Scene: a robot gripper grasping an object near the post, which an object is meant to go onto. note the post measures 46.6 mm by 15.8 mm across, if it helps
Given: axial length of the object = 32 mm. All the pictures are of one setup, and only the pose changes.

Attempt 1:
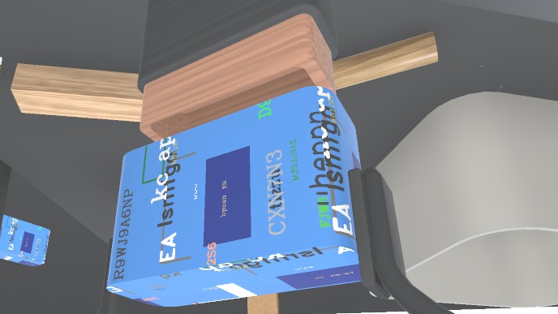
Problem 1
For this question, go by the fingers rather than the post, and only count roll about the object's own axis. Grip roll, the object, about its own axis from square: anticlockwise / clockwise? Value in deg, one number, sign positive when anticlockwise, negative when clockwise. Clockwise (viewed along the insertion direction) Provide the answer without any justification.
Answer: 0
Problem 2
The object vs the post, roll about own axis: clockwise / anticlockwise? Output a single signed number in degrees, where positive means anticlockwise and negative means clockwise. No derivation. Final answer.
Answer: 0
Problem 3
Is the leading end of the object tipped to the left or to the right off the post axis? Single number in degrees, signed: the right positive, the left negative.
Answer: 0
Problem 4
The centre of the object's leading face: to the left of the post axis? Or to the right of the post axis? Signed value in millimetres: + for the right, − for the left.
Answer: 0
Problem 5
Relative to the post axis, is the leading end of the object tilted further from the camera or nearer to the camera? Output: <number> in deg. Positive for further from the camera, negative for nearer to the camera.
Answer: 0

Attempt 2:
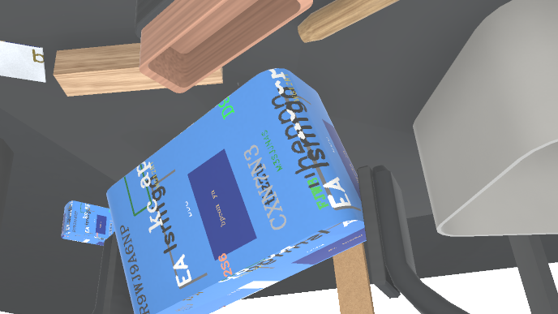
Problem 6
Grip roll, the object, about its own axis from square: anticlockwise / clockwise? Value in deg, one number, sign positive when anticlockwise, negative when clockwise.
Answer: 6
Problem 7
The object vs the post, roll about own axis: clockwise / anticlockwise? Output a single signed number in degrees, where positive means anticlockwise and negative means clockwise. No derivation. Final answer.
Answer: -5
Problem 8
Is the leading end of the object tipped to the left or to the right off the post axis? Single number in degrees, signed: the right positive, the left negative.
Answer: -16
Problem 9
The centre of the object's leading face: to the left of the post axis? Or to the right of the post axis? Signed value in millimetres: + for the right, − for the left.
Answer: -3
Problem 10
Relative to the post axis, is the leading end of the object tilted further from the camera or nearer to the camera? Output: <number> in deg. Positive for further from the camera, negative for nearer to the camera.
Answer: 0

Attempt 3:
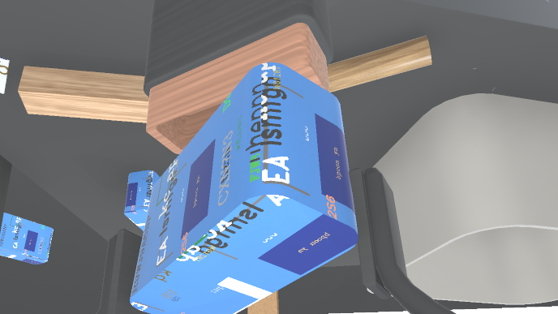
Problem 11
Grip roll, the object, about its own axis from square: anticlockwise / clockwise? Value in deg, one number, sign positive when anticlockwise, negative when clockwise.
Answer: 27
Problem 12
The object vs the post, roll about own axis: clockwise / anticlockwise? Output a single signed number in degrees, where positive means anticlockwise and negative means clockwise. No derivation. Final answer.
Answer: 26
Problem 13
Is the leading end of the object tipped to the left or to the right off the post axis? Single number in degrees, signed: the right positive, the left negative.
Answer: 3
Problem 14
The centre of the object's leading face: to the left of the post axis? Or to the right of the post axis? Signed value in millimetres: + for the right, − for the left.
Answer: 0
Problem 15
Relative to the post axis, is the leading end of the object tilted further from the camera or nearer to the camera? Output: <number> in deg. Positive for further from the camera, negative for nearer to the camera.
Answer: 11

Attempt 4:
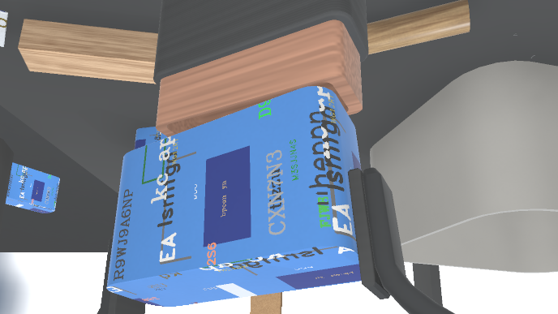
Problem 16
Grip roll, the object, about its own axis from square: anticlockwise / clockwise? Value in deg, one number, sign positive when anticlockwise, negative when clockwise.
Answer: 0
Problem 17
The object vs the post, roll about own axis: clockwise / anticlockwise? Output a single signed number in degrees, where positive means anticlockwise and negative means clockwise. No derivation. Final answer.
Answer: 0
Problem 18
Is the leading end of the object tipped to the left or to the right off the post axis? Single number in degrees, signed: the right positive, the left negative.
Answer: -2
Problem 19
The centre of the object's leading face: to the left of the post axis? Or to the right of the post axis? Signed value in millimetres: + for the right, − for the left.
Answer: -4
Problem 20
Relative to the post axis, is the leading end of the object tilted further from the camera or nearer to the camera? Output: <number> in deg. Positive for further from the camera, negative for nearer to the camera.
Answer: 8
